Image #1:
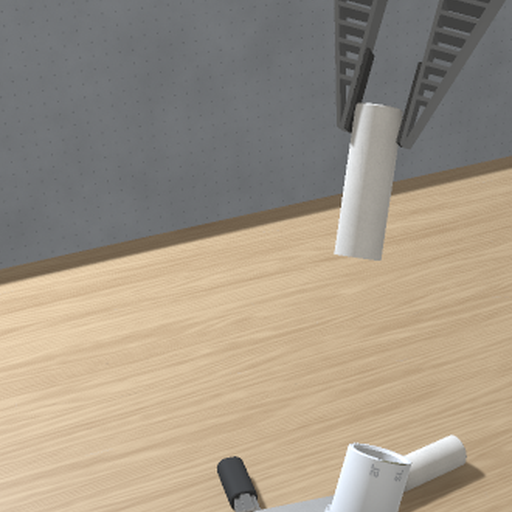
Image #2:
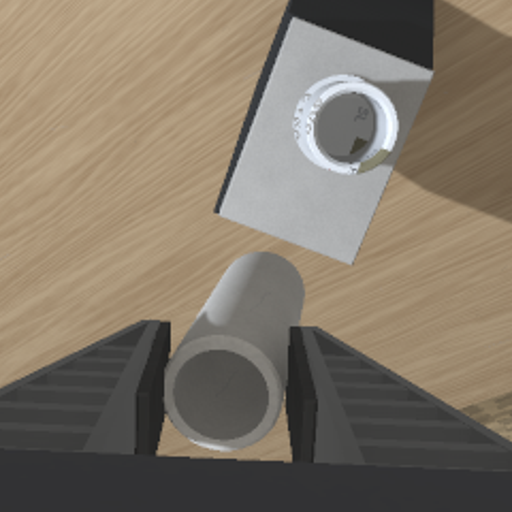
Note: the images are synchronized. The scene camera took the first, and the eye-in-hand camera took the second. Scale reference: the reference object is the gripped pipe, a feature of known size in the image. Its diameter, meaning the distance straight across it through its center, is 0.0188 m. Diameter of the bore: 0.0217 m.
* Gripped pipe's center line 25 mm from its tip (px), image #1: (366, 194)
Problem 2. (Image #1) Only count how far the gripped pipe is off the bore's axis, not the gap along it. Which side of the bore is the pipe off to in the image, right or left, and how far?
Left, 31.2 mm
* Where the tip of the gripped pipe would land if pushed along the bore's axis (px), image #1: (304, 445)
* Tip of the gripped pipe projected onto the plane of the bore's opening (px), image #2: (256, 229)
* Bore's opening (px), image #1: (380, 453)
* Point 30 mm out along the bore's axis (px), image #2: (367, 135)
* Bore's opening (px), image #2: (352, 128)
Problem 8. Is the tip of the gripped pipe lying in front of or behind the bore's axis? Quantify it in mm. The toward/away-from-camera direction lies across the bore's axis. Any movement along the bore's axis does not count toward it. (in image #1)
In front, 29.2 mm
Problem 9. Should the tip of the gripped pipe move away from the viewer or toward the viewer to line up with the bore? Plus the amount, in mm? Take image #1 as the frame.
Away, 29.2 mm
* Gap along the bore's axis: 78.7 mm
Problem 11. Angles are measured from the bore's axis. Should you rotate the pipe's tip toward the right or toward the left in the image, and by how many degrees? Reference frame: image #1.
Toward the left, 7°
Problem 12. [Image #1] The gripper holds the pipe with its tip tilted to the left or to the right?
The tip is tilted to the right.
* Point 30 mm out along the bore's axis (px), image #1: (399, 386)
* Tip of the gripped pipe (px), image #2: (262, 292)
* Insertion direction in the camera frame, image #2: [0.03, -0.25, 0.97]
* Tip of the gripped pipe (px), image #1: (357, 257)
